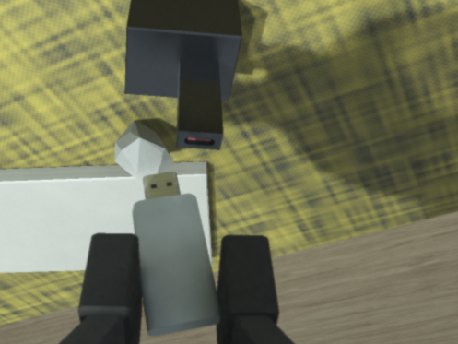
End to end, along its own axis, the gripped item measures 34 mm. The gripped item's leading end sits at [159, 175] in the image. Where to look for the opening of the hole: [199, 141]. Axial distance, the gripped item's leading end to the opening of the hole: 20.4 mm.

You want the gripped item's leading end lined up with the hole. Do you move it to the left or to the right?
Right

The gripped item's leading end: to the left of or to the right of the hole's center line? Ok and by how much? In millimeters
Left, 10.2 mm

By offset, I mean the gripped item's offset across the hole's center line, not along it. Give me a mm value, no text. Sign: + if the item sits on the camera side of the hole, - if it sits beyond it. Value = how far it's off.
10.9

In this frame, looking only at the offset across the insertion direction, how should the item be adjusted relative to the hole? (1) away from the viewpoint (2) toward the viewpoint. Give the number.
1

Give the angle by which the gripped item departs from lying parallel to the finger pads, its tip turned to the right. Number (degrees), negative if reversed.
-11

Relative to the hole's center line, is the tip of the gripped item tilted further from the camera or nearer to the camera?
Nearer

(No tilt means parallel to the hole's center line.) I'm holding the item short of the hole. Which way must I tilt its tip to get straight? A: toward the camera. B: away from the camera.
B

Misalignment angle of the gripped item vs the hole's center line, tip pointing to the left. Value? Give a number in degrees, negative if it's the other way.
11

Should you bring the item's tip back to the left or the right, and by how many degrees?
The right, 11°

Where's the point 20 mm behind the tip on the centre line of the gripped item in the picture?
[173, 256]

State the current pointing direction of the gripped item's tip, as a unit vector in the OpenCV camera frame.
[-0.18, -0.71, 0.68]

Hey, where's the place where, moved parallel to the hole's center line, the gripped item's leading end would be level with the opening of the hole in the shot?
[162, 114]

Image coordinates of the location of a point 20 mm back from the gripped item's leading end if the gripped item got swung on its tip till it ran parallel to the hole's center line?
[155, 253]
